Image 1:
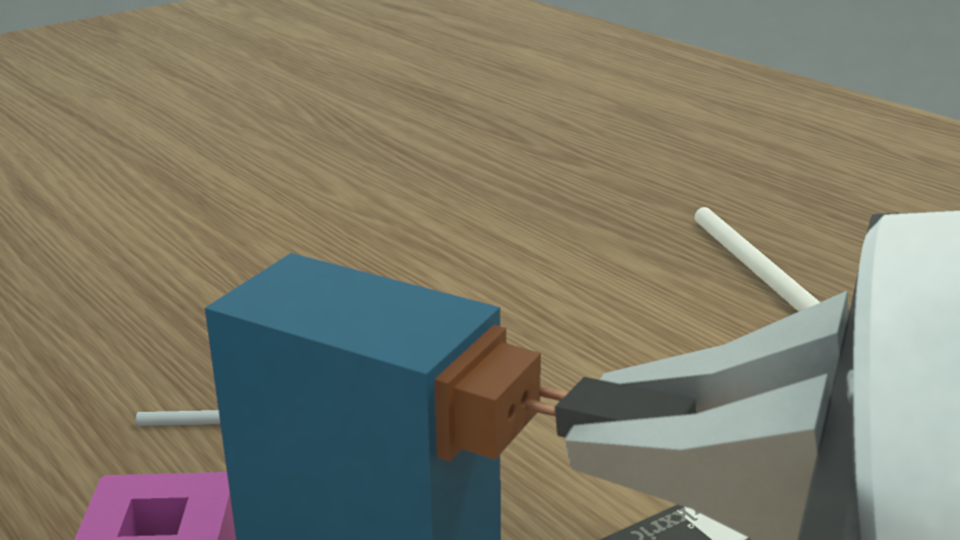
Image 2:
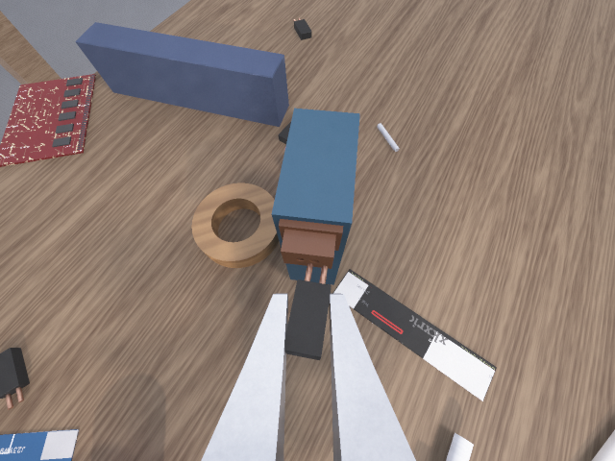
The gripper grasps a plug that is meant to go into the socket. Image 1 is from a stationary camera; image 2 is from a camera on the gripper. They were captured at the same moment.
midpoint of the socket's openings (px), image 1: (518, 405)
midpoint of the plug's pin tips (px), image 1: (534, 398)
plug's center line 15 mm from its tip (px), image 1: (609, 414)
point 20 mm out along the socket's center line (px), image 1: (622, 436)
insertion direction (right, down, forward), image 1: [-0.87, -0.21, 0.44]
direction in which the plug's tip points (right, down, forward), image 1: [-0.84, -0.12, 0.53]
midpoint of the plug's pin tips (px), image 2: (317, 265)
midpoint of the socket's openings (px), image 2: (307, 260)
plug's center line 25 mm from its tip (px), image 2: (304, 341)
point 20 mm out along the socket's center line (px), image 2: (299, 320)
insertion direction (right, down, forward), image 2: [0.13, -0.90, 0.42]
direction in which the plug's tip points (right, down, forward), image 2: [0.18, -0.84, 0.51]
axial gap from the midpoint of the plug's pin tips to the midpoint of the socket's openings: 0.001 m
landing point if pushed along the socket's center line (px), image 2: (318, 262)
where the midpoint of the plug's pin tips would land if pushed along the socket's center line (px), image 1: (528, 396)
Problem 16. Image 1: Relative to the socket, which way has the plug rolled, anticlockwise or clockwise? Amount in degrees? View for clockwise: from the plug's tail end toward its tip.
0°
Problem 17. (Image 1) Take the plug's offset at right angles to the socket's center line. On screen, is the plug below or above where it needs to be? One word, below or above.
above
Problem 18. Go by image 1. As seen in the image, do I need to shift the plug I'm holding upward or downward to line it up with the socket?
downward
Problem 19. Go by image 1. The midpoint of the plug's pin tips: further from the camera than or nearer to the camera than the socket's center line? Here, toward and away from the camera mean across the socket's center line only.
further
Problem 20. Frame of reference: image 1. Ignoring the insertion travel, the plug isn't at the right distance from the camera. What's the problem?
It's too far from the camera.
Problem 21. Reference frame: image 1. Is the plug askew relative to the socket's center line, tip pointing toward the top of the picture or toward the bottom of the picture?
down
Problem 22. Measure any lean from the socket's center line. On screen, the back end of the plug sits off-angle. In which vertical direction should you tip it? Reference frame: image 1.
Down
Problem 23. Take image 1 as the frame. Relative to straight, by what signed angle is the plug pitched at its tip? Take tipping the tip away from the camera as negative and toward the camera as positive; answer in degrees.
-6°
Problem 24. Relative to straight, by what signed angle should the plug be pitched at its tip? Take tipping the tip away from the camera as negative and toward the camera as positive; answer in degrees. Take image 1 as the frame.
+6°
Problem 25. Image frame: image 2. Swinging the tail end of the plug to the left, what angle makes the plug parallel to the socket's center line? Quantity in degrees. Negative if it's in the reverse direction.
-3
